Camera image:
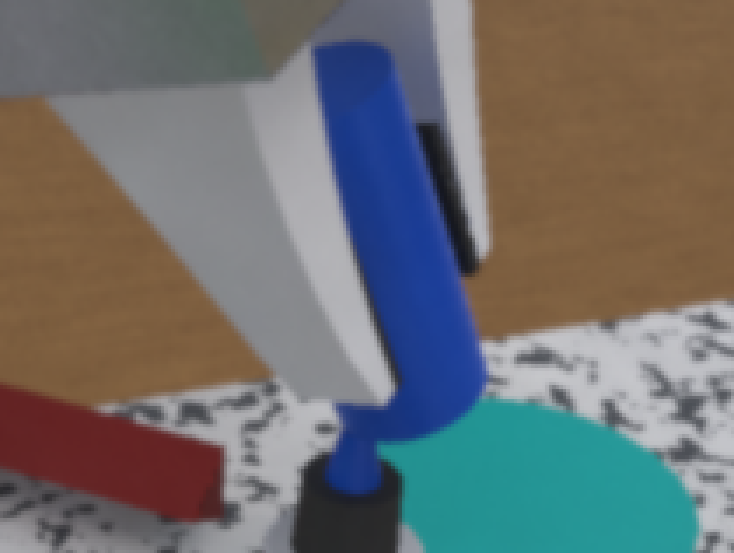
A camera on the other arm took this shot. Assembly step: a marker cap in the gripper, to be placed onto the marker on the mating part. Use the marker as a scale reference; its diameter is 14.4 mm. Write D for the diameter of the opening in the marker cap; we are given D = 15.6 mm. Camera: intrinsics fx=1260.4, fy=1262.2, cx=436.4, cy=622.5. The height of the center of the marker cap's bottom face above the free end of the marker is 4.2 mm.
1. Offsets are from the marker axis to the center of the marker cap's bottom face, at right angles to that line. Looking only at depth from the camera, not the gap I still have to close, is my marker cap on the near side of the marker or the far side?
It's on the far side.
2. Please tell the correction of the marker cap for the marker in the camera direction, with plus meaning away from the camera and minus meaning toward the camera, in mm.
-3 mm
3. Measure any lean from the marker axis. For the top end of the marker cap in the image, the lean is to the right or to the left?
left
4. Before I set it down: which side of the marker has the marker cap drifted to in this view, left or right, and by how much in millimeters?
Right, 6 millimeters
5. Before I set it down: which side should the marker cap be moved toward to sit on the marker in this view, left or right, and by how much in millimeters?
Left, 6 millimeters
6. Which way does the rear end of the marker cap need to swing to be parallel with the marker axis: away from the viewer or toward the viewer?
away
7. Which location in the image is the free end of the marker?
[359, 427]
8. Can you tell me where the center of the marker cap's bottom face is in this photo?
[412, 392]
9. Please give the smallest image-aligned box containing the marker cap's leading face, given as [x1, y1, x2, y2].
[338, 343, 488, 445]
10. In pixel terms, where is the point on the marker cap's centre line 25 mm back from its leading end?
[347, 213]
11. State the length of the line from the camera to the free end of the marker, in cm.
15.7 cm
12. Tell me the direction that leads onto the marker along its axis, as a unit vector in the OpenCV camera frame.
[-0.14, 0.76, 0.63]
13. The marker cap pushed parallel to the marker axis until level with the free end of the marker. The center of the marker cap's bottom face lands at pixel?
[408, 421]
